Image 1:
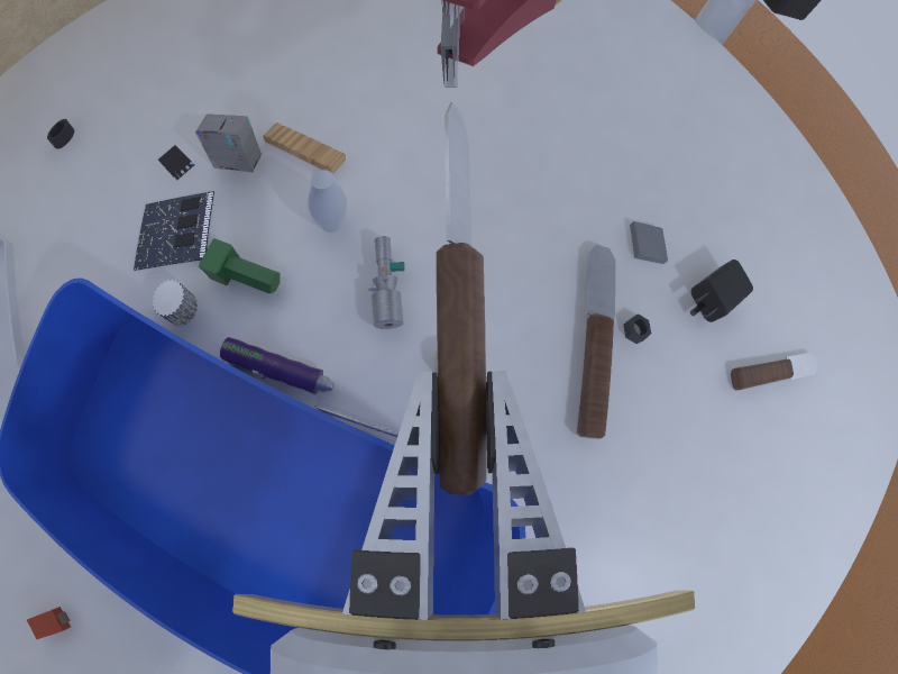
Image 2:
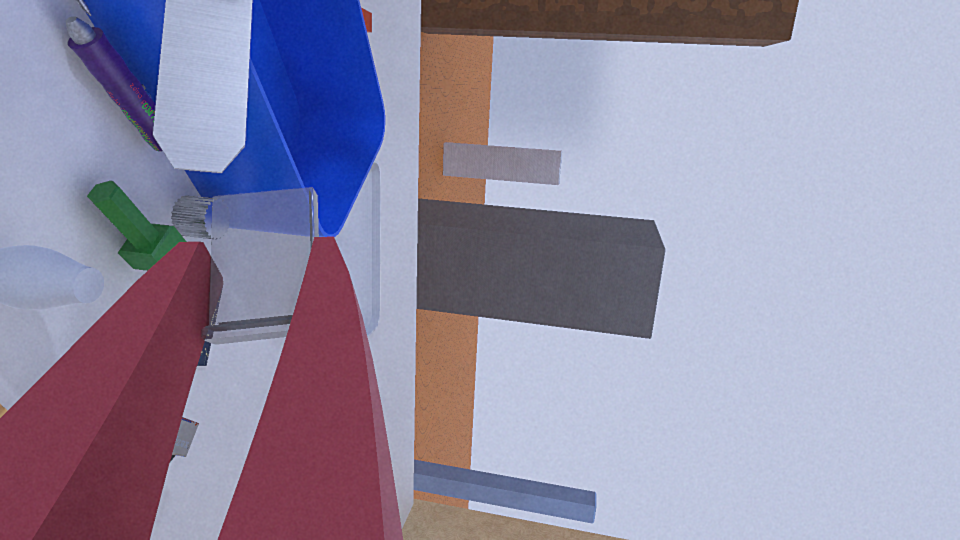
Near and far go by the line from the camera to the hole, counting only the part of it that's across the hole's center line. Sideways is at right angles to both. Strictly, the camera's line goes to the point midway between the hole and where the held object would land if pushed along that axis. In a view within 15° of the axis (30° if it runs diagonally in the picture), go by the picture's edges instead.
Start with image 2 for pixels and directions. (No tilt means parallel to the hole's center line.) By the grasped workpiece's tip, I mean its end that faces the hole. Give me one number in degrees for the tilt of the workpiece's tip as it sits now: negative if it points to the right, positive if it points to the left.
+2°

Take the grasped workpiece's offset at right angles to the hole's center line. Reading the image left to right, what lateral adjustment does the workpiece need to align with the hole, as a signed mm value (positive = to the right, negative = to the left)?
+15.2 mm

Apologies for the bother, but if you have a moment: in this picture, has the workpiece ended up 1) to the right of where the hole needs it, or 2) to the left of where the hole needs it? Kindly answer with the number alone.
2

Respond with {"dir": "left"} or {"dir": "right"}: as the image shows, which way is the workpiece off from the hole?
{"dir": "left"}

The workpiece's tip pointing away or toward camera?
away

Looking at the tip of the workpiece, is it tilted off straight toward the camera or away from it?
Away
